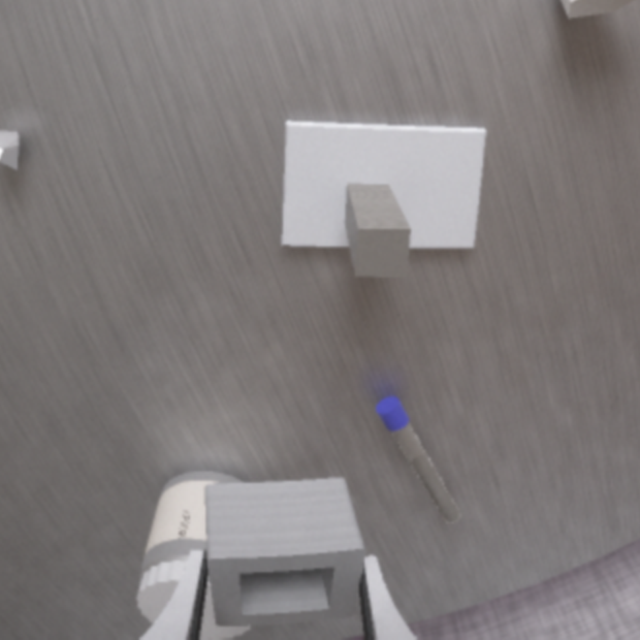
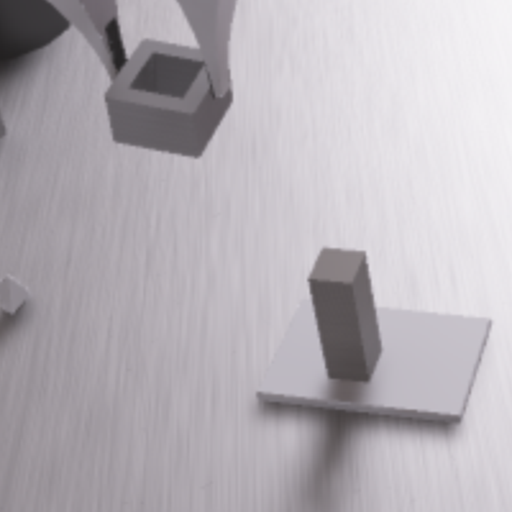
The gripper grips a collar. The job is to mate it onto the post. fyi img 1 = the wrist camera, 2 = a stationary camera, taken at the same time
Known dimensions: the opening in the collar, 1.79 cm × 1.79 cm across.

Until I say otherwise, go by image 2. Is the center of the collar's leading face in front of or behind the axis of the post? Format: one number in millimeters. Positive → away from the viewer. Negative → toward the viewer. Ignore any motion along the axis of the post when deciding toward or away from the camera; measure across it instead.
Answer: -11.8
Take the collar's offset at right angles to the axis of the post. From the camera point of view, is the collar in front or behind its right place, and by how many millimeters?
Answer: In front, 11.8 mm
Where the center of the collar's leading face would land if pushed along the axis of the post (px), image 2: (224, 315)
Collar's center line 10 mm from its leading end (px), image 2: (171, 97)
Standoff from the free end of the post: 88.7 mm
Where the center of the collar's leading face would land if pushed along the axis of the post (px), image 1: (283, 332)
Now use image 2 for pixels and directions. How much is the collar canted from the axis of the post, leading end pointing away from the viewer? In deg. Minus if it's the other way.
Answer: 8.0
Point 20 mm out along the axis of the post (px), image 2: (329, 224)
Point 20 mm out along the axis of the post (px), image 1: (391, 278)
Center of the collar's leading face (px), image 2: (174, 120)
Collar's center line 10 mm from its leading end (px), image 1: (280, 556)
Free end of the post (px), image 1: (383, 253)
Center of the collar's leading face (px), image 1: (275, 521)
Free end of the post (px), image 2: (336, 264)
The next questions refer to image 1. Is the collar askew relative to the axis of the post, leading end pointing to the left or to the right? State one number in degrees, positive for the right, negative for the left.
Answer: -6.9
